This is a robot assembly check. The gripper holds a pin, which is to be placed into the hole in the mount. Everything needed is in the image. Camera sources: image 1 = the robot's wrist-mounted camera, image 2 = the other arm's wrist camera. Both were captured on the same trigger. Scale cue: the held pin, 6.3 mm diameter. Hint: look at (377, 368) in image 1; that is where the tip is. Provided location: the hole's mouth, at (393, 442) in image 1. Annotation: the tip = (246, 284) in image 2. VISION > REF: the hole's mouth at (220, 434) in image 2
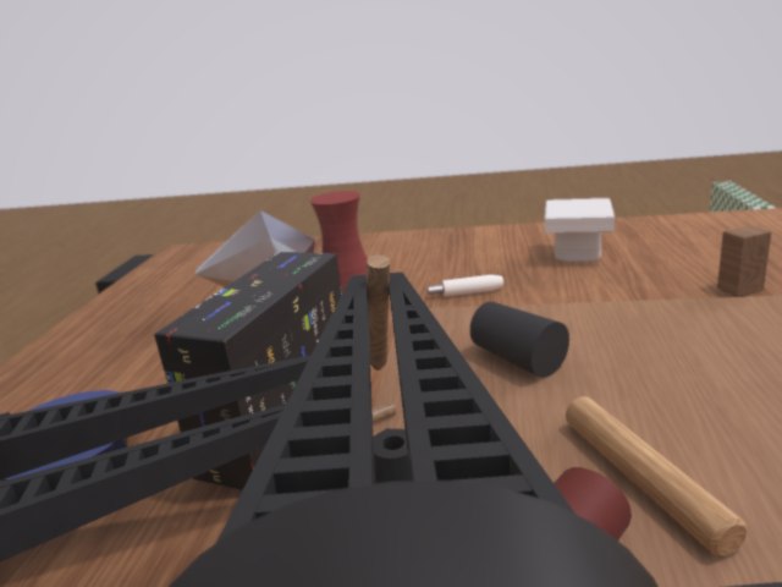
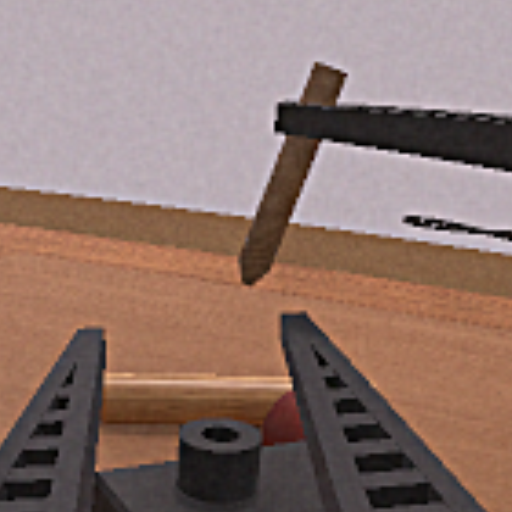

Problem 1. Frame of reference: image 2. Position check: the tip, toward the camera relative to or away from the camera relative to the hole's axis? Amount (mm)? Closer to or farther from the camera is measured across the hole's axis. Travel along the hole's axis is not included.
Toward, 2.6 mm
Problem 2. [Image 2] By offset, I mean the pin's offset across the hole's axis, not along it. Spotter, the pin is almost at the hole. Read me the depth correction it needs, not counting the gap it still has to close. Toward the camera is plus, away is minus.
-2.6 mm
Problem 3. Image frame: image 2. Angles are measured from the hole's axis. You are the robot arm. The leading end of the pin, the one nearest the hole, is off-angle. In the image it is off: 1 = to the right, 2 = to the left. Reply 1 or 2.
2
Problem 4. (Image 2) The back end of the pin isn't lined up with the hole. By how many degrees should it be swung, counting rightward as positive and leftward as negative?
-17°
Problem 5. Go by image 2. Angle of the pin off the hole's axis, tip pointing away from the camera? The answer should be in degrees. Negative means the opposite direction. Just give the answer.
-4
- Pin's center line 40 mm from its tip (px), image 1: (378, 267)
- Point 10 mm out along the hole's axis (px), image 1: (390, 418)
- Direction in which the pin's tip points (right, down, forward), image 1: [-0.01, 0.79, 0.61]
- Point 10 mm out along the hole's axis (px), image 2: (223, 386)
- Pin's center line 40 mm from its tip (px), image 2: (327, 78)
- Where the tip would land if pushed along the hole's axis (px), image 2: (235, 440)
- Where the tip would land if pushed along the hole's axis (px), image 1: (387, 449)
